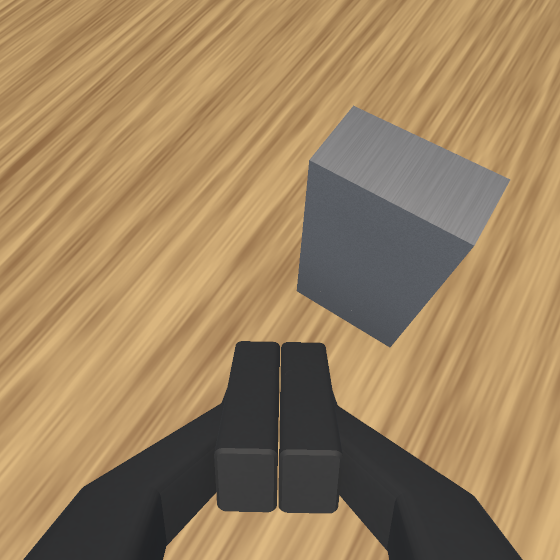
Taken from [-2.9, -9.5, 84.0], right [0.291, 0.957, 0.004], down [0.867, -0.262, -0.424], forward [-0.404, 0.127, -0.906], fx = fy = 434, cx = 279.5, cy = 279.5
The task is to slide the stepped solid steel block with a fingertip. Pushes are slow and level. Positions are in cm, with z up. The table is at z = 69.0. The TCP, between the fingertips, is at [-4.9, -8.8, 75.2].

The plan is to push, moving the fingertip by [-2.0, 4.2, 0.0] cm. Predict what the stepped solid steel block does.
It slides, and turns counterclockwise by about 20° (seen from above).

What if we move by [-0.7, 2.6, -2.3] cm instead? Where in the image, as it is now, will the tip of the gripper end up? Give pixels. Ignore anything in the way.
[367, 335]

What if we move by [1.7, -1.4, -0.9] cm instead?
[236, 474]

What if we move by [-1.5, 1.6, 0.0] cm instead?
[327, 283]

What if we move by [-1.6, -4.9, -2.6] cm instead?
[81, 386]

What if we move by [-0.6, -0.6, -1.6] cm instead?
[250, 367]

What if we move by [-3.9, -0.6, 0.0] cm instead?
[209, 218]

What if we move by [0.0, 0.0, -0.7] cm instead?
[280, 374]
